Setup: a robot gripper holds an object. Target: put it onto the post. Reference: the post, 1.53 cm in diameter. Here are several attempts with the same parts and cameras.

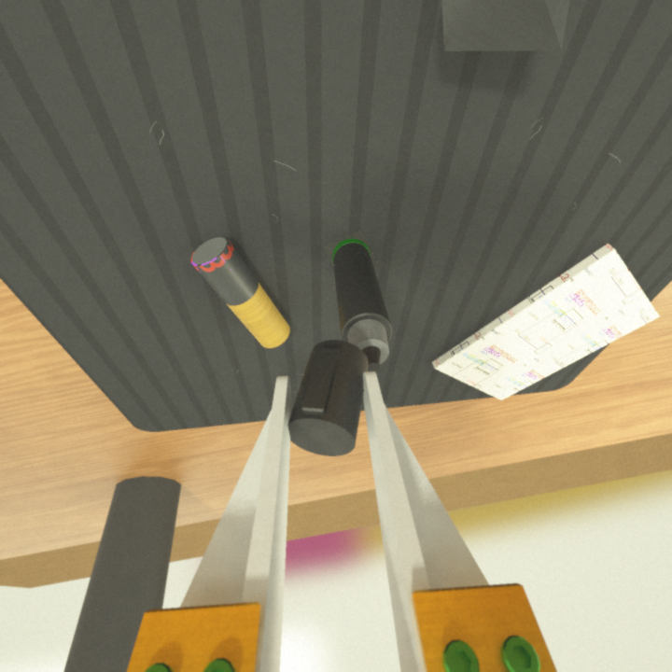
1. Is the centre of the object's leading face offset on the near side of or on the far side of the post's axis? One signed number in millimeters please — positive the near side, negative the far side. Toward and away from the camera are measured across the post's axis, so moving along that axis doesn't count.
+10.2
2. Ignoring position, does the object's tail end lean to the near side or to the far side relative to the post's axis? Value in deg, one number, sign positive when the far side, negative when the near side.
+4

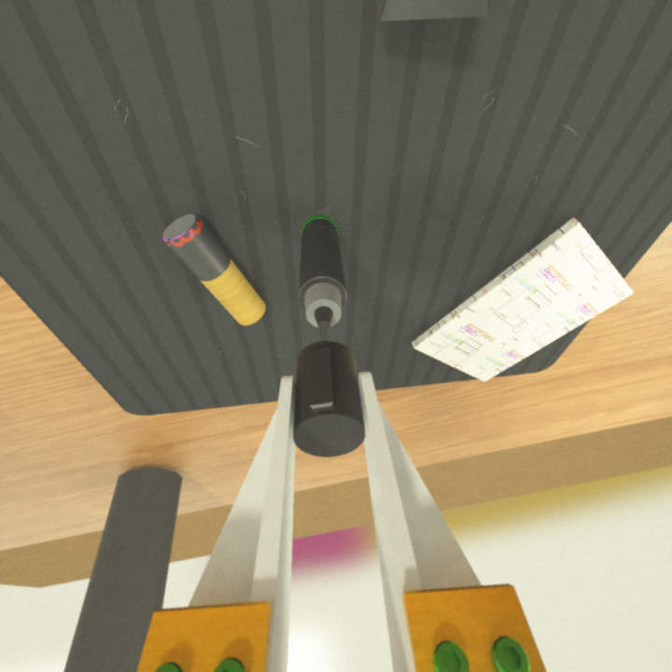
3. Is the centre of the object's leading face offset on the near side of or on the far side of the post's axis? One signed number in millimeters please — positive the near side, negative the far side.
0.0
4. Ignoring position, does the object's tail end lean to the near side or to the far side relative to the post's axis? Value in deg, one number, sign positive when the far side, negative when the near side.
0

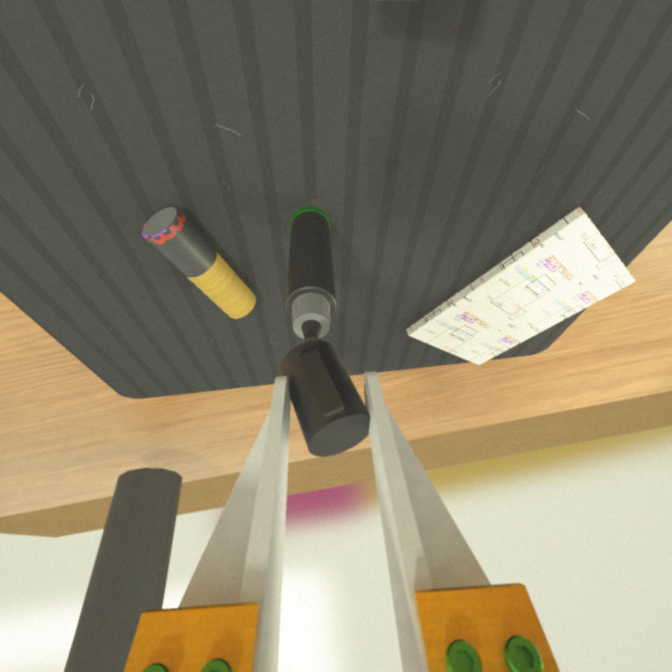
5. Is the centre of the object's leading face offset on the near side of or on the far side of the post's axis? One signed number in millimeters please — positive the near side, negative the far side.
+4.2

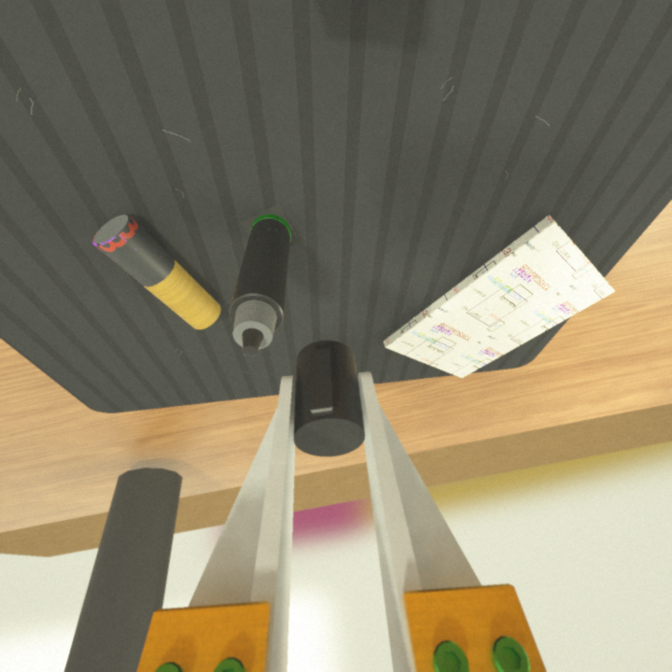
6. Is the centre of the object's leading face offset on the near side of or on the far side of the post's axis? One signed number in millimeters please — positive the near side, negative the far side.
+4.5
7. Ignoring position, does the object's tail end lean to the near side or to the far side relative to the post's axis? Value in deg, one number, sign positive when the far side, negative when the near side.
0

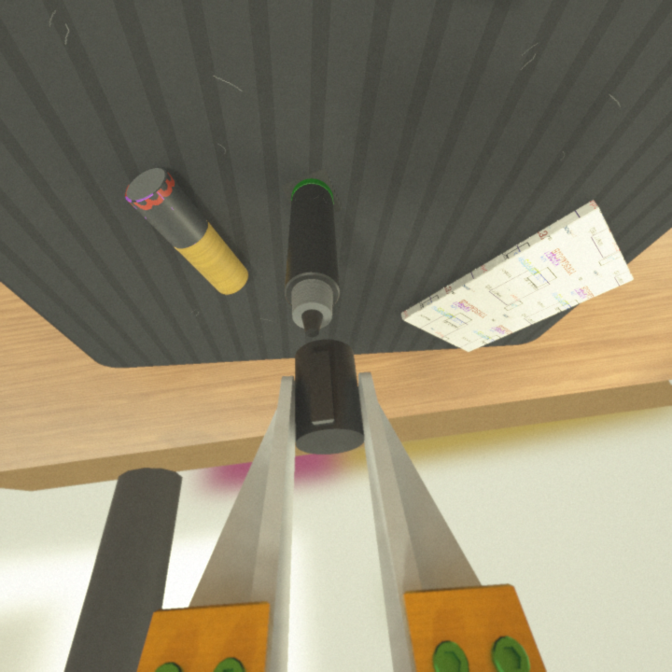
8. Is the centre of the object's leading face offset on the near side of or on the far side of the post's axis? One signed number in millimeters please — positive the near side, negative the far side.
-2.0
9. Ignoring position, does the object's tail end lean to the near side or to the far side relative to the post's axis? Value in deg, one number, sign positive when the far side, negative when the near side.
+3
